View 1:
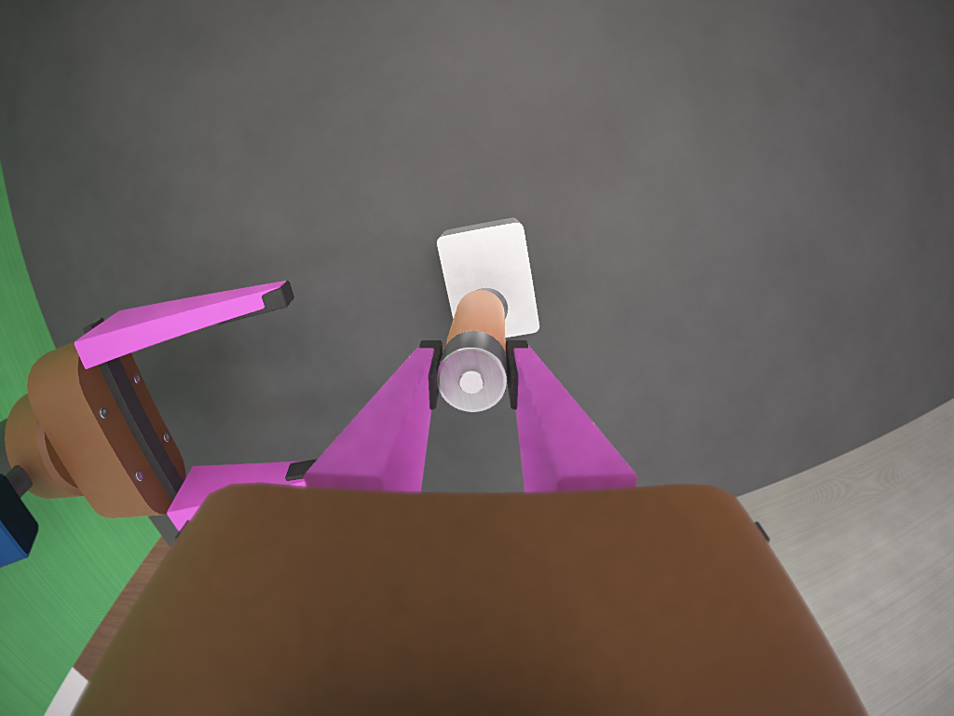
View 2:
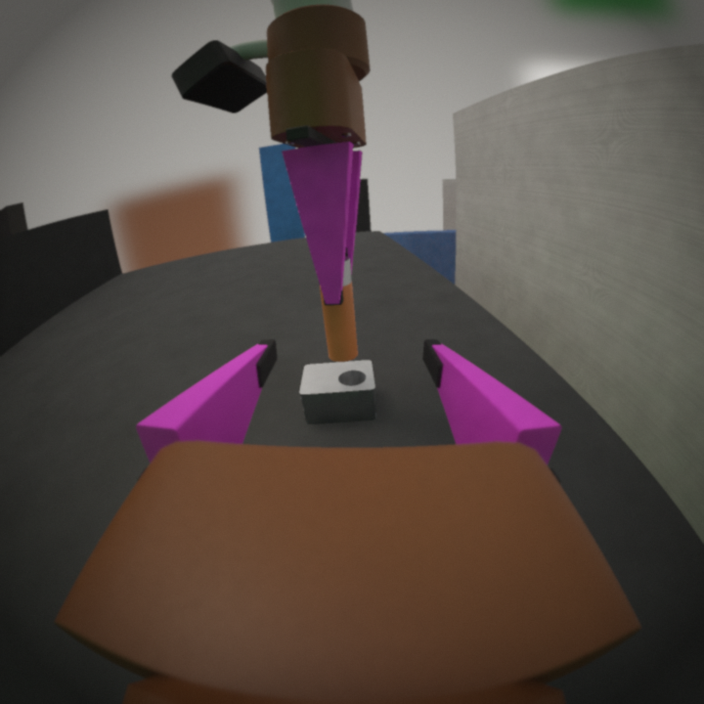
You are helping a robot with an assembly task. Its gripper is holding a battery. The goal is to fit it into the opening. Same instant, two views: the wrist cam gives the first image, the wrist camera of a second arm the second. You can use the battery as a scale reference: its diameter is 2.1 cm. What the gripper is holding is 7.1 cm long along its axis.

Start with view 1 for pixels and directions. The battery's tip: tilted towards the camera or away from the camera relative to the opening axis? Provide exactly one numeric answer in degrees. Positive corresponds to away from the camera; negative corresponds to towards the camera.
0
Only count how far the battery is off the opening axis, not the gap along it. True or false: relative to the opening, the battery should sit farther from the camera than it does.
True
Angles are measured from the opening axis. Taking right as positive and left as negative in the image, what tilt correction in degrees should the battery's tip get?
-2°
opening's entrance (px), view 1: (486, 309)
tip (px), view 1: (480, 313)
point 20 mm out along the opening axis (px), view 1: (486, 321)
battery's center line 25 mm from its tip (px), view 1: (477, 331)
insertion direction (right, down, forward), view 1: [0.02, -0.38, 0.92]
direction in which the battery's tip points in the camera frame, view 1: [0.04, -0.38, 0.92]
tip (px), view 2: (343, 354)
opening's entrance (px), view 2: (352, 377)
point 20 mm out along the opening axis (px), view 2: (350, 354)
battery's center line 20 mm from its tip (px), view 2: (340, 330)
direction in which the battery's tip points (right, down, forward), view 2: [0.08, 0.86, 0.51]
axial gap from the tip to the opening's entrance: 2.16 cm
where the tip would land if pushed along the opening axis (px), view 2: (345, 379)
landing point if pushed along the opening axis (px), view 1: (480, 300)
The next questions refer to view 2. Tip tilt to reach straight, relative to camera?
2° toward the camera.
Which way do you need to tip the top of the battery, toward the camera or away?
away
